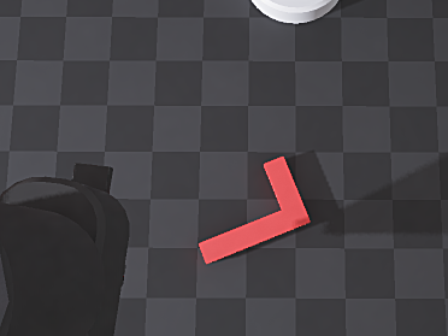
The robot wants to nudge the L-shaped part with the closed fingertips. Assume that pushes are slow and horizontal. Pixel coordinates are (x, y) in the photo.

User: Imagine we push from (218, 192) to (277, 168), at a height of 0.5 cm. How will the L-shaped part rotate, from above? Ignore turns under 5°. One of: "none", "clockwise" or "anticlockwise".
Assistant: clockwise
